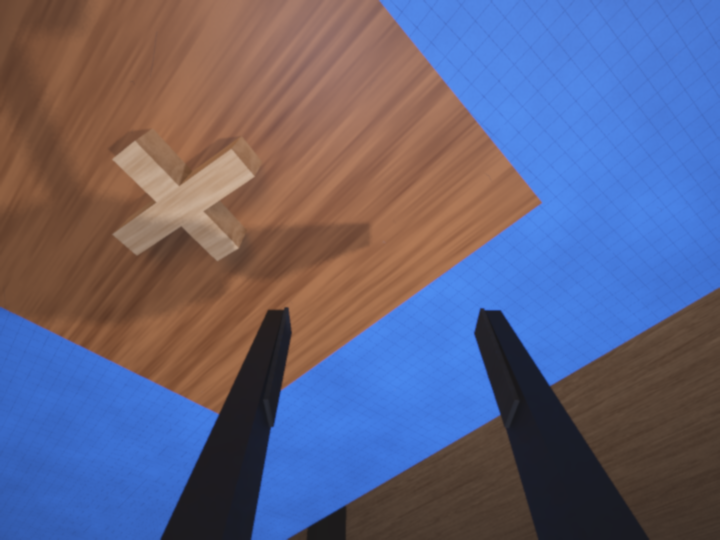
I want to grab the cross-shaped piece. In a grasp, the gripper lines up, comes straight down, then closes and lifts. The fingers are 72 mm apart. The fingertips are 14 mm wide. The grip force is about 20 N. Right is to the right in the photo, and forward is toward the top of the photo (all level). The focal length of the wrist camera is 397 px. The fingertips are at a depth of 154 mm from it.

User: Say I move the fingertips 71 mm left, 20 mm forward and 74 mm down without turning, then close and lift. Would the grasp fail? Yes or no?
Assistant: Yes

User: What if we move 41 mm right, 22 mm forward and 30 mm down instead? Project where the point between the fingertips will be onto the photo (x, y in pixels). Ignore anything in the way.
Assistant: [481, 230]

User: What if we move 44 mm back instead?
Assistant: [380, 391]

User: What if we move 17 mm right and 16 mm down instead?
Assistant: [422, 294]

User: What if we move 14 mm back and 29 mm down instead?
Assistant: [379, 299]
